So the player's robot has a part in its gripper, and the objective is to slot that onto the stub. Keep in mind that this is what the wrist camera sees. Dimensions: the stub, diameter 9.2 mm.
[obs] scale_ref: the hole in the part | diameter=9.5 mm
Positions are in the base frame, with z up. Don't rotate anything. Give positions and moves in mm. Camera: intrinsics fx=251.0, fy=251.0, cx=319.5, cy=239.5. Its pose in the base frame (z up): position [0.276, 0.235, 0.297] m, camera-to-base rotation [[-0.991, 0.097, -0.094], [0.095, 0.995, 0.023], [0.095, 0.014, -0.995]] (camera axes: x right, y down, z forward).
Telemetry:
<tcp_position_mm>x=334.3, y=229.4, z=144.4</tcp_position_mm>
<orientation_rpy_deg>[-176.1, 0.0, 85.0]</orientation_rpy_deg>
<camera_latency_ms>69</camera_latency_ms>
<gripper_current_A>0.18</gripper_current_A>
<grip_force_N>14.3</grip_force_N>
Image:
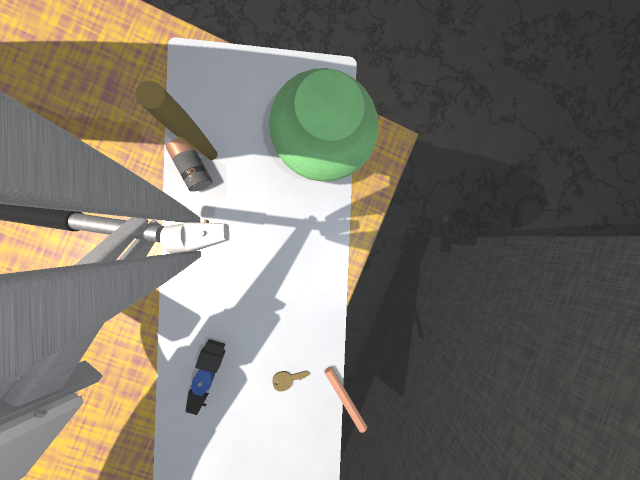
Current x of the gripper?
334.3

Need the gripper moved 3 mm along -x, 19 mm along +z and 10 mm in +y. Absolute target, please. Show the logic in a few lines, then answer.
Now at x=334.3, y=229.4, z=144.4
Move by x=-3.0, y=10.0, z=19.0
x: 334.3 - 3.0 = 331.3
y: 229.4 + 10.0 = 239.4
z: 144.4 + 19.0 = 163.4
Answer: x=331.3, y=239.4, z=163.4

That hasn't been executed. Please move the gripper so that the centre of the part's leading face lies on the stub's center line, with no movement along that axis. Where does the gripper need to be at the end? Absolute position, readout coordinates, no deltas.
x=334.1, y=227.0, z=146.7
